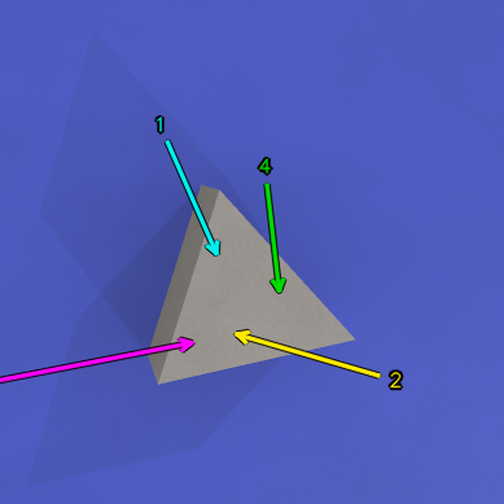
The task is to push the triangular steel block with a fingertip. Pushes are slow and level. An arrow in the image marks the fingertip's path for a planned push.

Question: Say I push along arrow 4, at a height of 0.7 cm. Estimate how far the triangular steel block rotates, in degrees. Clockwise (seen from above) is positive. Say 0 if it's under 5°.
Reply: 19
